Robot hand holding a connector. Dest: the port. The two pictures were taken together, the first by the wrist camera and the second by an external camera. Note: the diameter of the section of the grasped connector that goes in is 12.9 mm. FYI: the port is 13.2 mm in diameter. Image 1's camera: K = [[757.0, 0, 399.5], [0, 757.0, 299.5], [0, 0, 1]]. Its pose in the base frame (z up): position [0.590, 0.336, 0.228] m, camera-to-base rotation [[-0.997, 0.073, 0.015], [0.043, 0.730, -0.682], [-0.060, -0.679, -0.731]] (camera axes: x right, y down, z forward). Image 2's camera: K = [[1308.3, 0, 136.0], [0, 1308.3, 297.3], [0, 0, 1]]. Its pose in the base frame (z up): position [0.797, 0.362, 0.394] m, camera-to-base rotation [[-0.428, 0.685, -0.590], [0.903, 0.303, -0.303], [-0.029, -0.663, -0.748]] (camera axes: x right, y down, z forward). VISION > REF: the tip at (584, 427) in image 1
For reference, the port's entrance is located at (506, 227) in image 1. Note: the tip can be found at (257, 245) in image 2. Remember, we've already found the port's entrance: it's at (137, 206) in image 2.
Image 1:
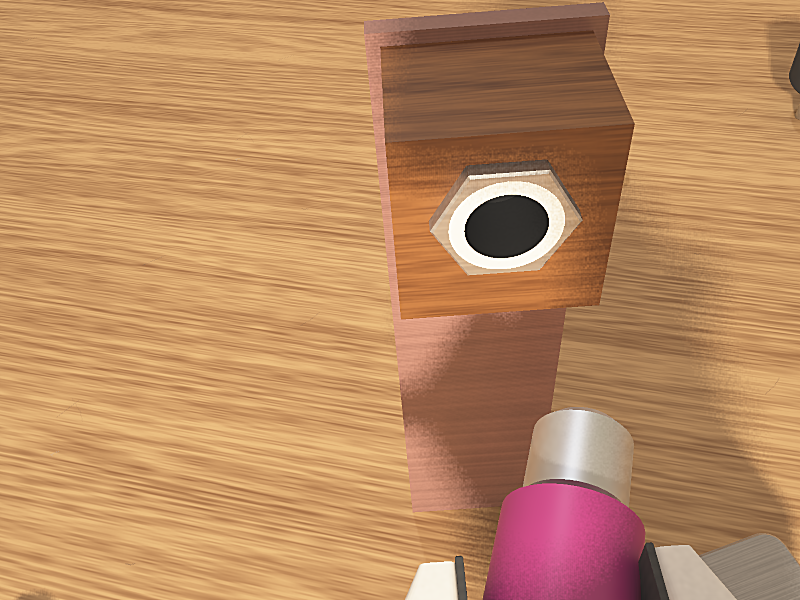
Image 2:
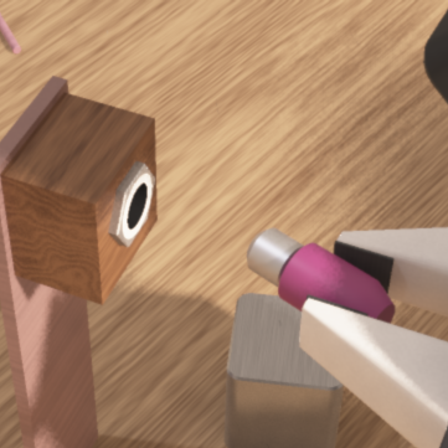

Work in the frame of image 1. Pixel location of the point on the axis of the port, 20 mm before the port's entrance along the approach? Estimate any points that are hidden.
(526, 324)

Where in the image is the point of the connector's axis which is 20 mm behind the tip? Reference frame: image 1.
(565, 568)

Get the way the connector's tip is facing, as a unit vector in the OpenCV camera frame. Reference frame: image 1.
[0.27, -0.71, 0.65]

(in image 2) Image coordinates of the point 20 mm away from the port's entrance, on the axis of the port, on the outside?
(206, 227)

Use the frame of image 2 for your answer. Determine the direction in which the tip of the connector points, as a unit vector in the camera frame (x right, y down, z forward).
[-0.72, -0.50, 0.48]

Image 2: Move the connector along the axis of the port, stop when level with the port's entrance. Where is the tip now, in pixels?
(147, 211)

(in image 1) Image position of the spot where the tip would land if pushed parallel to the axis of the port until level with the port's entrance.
(542, 259)

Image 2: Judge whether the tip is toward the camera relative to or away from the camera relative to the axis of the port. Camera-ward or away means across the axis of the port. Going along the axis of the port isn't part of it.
away

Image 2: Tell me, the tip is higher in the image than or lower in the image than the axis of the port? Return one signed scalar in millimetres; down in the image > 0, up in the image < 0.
0.5

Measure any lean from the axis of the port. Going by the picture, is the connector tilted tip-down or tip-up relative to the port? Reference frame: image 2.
tip-up

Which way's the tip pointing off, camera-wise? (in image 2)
Away from the camera.

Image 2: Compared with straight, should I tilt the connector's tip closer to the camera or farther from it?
Closer to the camera.

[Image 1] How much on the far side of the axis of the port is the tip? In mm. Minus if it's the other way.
8.7

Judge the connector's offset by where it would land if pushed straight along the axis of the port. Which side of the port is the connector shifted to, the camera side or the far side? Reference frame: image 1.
The far side, 8.7 mm.
